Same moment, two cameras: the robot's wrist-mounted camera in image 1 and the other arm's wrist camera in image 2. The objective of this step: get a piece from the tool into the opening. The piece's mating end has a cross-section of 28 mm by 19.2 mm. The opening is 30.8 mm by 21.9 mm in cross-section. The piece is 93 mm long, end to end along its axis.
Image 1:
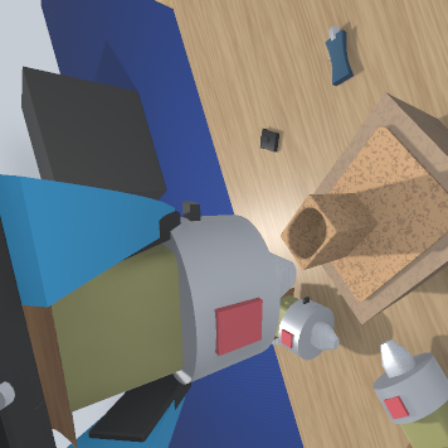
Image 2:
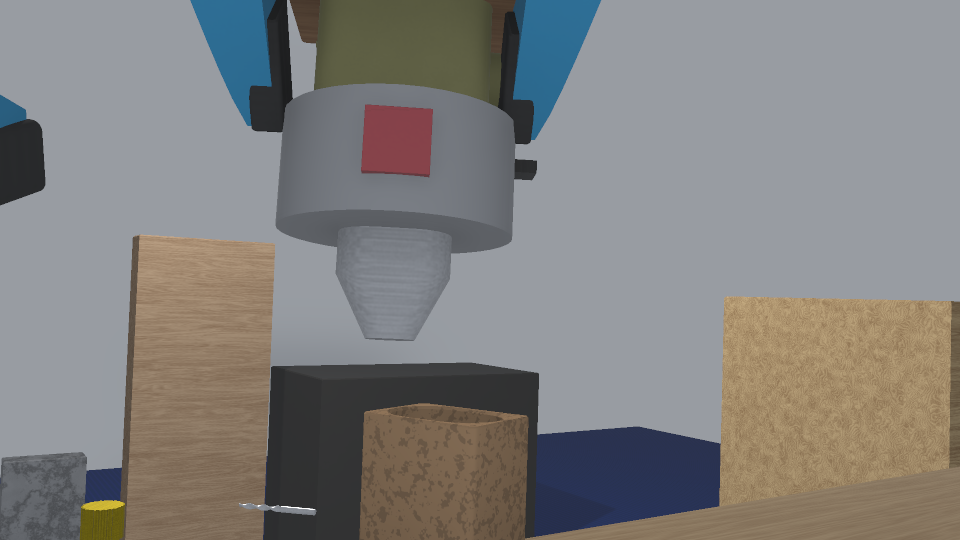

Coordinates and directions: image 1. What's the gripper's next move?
Swing the piece's rear end 3° down in the image and 5° toward the camera, pivoting on its tip. Turn it 38° clockwise, as seen from its rear end. Move the piece 18 mm up in the image and 3 mm away from the camera. Then slide it straight in.

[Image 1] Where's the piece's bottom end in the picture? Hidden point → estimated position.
(290, 273)

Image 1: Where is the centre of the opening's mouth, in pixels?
(305, 233)

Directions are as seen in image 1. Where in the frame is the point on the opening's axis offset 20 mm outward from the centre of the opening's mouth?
(276, 239)

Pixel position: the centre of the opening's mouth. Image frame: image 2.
(446, 413)

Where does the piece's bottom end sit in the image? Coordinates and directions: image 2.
(389, 339)

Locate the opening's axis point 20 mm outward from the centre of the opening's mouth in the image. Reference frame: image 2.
(449, 335)

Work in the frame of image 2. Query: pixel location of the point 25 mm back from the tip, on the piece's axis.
(395, 238)

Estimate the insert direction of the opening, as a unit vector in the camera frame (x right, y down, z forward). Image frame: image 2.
[-0.03, 1.00, -0.03]

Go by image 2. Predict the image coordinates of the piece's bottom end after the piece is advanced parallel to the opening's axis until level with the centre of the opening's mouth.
(386, 418)

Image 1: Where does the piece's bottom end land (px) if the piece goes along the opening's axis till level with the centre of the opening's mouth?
(317, 265)

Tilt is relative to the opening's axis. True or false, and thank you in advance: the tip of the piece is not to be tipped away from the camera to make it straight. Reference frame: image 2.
False
